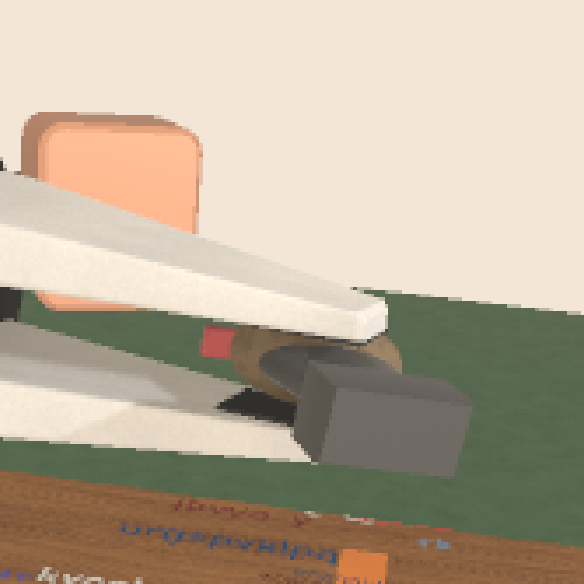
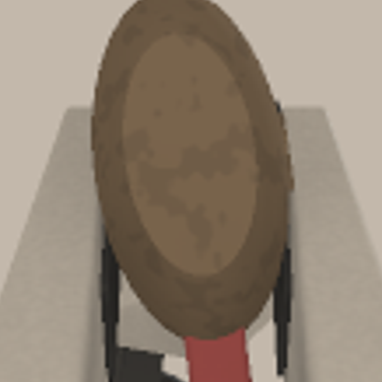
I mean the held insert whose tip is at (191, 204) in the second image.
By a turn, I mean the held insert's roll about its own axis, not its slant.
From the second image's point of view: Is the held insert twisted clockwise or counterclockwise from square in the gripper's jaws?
Counterclockwise
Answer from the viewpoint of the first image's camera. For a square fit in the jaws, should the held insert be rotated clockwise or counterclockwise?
Counterclockwise
